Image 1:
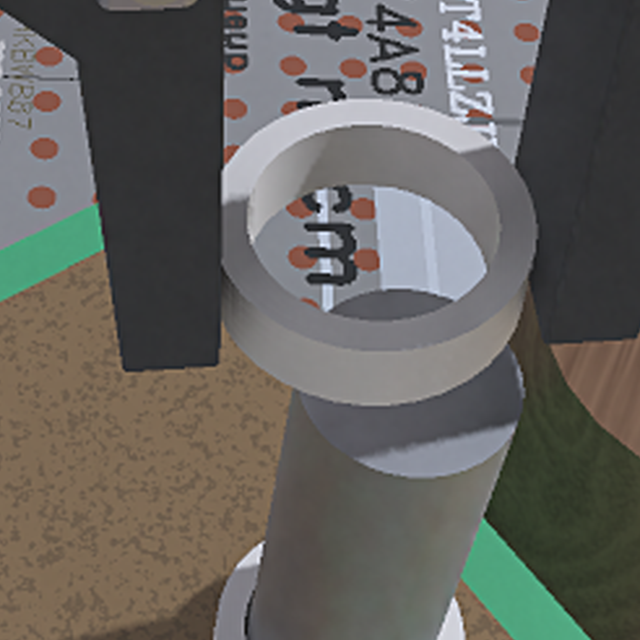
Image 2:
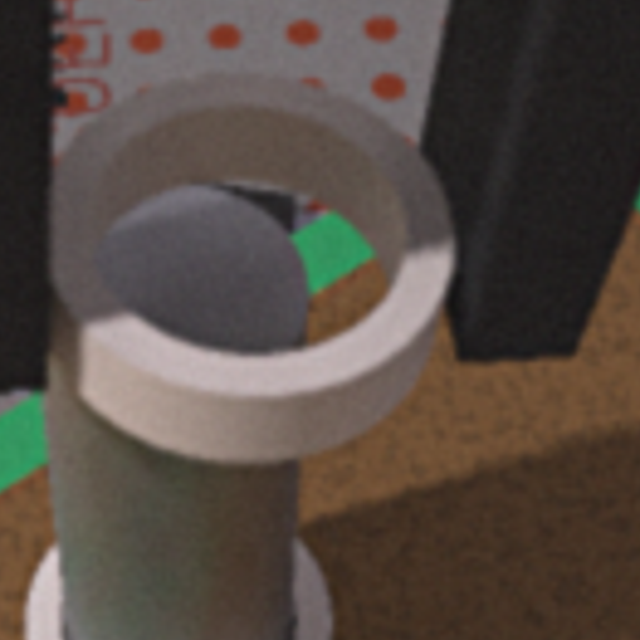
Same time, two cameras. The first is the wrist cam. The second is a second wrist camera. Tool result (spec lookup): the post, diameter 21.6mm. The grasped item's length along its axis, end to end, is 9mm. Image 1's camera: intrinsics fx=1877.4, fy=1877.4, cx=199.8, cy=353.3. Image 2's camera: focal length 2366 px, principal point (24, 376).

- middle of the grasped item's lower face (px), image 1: (366, 277)
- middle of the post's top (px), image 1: (410, 379)
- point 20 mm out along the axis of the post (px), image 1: (446, 247)
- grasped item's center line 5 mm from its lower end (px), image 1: (370, 243)
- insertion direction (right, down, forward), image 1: [-0.07, 0.58, 0.81]
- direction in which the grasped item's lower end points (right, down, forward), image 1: [0.00, 0.58, 0.82]
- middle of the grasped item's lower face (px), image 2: (237, 298)
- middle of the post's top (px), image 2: (169, 290)
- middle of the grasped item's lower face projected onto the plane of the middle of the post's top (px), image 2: (236, 355)
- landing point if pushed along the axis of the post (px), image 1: (356, 322)
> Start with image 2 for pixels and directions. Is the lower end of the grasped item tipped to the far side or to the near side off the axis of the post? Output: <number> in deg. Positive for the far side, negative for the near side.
0
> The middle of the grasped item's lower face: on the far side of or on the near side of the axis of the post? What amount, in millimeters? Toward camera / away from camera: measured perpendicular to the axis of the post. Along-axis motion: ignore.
6.3 mm to the near side
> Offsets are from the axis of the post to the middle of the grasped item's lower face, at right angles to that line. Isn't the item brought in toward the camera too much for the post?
Yes
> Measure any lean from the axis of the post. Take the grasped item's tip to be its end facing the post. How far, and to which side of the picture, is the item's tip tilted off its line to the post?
4° to the left
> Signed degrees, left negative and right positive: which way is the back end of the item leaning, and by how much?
+4°
